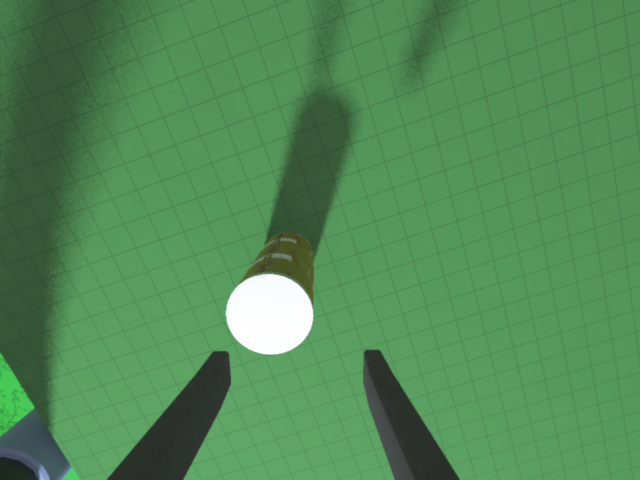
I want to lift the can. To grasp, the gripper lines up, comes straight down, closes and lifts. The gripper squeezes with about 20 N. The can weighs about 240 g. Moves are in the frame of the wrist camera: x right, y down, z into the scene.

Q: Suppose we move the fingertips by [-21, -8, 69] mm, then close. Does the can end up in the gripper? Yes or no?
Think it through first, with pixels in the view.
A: Open fingertips: [228, 318] and [320, 317]
Their height above the table: 108 mm
Way in: clear.
The fingers overlap it by 26 mm from their tips.
Width at the pads: 50 mm
Once gripped, the pads press on it about 15° from head-on.
Weight: about 240 g
Center of mass: [281, 278], 15 mm horizontally from the middle of where it's gripped
The pads can hold that.
Answer: Yes

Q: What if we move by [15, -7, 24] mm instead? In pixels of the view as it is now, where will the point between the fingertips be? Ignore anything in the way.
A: [327, 339]

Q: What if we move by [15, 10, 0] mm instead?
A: [327, 387]

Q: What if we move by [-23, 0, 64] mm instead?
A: [269, 330]

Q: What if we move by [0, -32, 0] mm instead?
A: [296, 303]

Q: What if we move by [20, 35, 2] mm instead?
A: [337, 436]

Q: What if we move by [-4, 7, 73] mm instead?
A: [298, 336]

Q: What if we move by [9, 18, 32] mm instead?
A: [316, 377]

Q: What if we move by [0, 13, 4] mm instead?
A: [297, 391]
